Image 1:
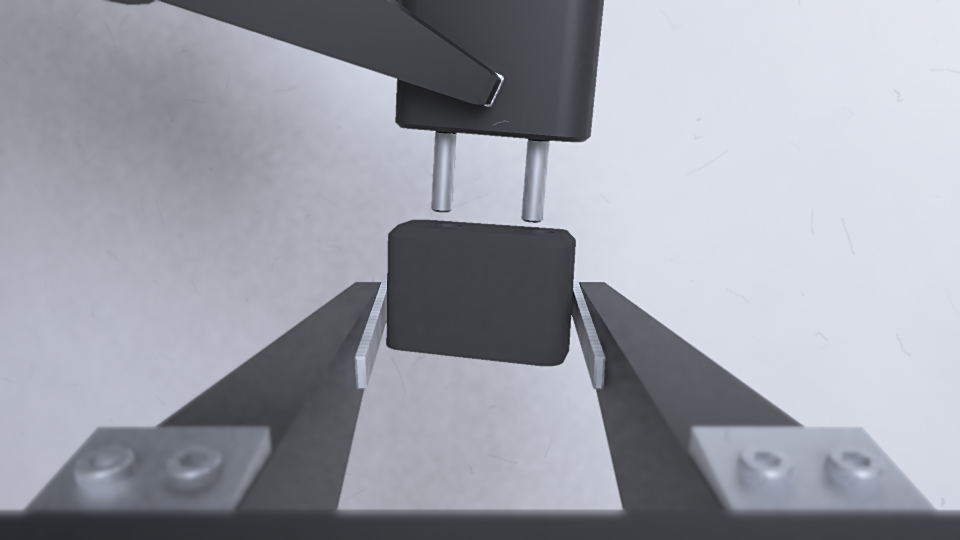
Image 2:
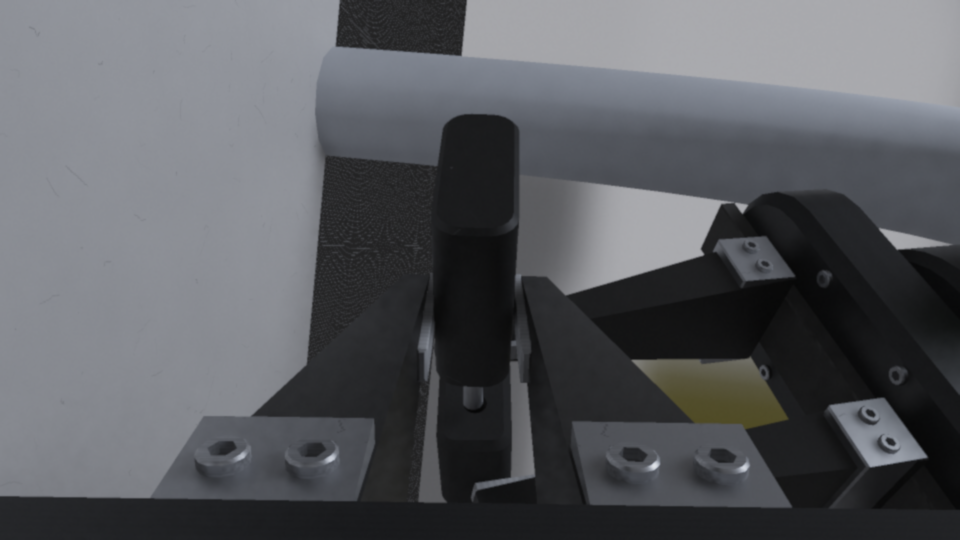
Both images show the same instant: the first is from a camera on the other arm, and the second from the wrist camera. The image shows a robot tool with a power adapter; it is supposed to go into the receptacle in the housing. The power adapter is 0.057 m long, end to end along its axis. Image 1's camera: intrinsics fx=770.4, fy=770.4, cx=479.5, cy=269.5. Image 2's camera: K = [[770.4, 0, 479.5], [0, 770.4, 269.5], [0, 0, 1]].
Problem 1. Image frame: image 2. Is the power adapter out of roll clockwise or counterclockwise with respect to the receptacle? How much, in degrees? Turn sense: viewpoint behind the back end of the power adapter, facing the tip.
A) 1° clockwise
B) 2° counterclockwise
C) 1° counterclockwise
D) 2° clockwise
D
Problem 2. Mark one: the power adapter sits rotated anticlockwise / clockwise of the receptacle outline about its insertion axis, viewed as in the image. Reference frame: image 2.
clockwise
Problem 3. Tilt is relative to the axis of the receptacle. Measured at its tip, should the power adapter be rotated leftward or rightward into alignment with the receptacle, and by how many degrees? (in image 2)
Rightward, 2°
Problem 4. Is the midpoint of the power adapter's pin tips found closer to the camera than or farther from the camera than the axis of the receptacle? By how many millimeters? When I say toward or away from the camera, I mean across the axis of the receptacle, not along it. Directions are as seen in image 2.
1.9 mm closer
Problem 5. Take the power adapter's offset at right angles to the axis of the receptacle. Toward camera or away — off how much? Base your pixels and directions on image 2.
1.9 mm toward the camera.
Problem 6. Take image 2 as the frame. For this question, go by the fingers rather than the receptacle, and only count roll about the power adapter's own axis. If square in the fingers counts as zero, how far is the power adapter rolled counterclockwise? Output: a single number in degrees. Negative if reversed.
-2
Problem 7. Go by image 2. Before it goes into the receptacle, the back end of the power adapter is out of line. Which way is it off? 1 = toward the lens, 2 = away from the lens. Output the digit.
2
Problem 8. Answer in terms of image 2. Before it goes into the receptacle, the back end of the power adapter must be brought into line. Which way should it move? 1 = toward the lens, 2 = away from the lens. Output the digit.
1
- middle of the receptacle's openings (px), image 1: [494, 228]
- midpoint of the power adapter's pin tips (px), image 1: [485, 216]
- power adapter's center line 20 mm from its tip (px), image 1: [492, 115]
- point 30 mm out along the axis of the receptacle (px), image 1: [500, 75]
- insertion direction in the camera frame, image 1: [-0.04, 0.98, 0.19]
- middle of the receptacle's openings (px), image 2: [475, 370]
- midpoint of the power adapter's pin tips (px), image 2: [474, 370]
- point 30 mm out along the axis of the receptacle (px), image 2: [472, 280]
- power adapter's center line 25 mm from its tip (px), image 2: [476, 292]
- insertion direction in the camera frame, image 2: [0.01, 0.72, 0.69]
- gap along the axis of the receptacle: 2.4 mm
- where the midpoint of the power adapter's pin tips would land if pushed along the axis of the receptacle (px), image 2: [474, 377]
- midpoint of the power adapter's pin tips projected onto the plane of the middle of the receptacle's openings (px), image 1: [485, 227]
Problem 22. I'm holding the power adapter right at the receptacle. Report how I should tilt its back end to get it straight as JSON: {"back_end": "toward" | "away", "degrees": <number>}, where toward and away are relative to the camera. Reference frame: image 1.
{"back_end": "away", "degrees": 2}
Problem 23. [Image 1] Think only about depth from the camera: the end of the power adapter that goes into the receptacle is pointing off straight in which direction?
Away from the camera
